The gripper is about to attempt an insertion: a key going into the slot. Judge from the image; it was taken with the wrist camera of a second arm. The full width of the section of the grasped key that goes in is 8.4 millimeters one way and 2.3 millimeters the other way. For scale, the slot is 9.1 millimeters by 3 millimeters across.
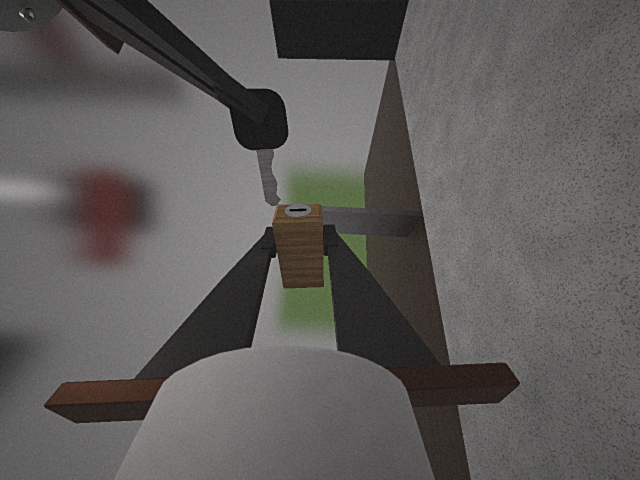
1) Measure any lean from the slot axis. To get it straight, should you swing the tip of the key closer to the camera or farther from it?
farther

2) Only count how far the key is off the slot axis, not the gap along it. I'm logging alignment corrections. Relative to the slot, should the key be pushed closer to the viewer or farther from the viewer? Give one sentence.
It should be pushed closer to the viewer.

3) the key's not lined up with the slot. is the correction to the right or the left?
to the right

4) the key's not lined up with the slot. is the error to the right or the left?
to the left

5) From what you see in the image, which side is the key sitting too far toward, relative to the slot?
The left
